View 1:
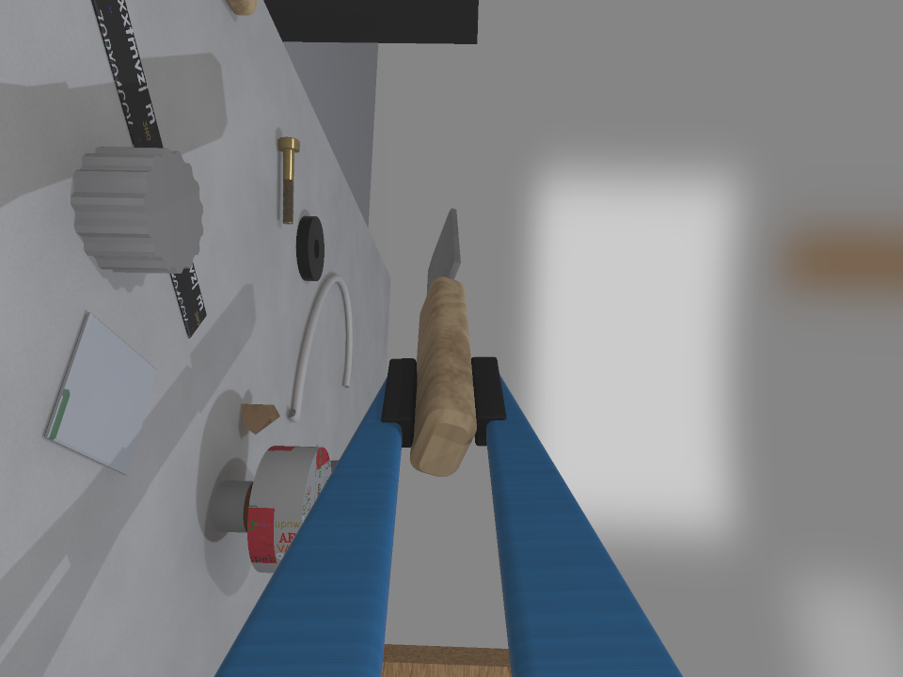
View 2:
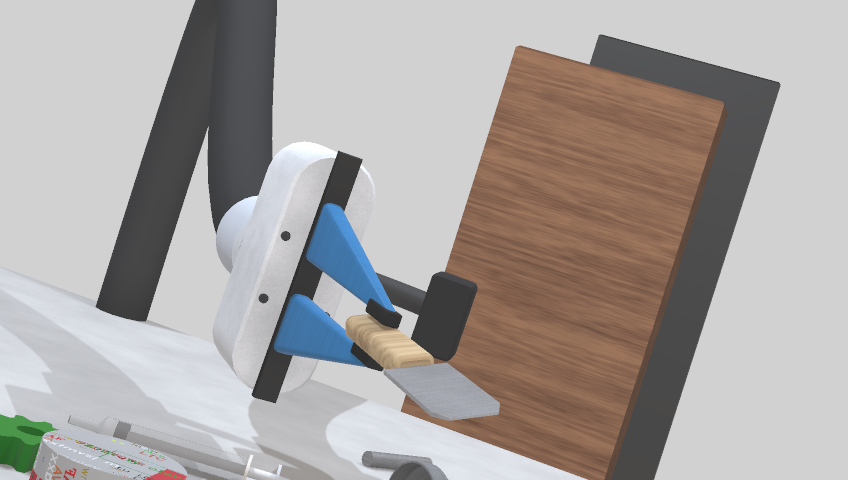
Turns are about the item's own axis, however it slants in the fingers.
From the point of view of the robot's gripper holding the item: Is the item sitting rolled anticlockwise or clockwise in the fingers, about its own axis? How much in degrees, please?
clockwise, 21°
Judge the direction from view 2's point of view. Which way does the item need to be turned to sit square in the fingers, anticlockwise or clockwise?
clockwise
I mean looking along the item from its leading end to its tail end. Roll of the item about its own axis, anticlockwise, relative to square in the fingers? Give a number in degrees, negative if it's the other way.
21
